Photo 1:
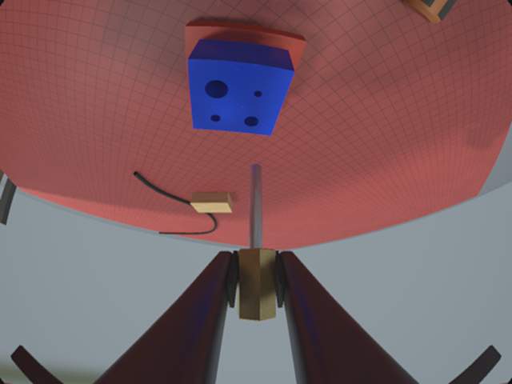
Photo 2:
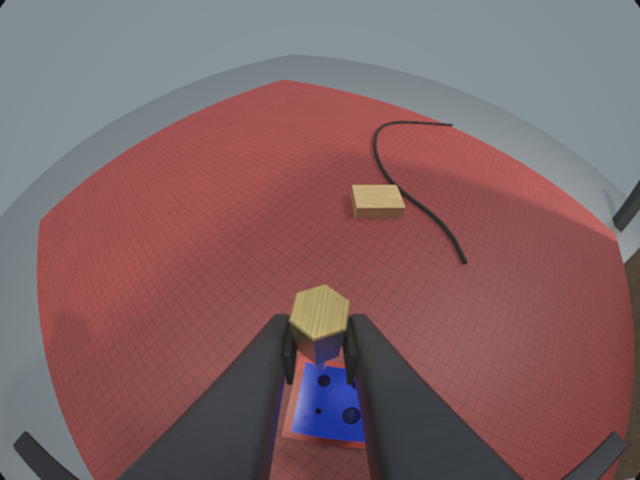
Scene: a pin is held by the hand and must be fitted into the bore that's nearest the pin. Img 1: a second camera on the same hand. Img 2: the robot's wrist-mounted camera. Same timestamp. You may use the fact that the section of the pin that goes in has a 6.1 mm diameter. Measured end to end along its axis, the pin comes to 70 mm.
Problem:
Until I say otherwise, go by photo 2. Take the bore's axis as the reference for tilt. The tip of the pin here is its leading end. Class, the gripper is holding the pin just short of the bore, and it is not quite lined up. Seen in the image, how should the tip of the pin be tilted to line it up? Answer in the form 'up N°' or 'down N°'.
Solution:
up 2°
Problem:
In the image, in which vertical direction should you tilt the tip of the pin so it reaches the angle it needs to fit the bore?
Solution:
Up
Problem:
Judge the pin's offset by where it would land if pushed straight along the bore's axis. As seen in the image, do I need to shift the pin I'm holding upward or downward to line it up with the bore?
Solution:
downward
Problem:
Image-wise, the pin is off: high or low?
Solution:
High
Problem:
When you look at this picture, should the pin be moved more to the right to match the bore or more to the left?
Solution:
right
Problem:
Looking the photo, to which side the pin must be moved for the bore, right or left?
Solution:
Right
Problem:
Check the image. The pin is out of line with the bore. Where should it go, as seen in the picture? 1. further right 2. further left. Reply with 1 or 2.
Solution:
1
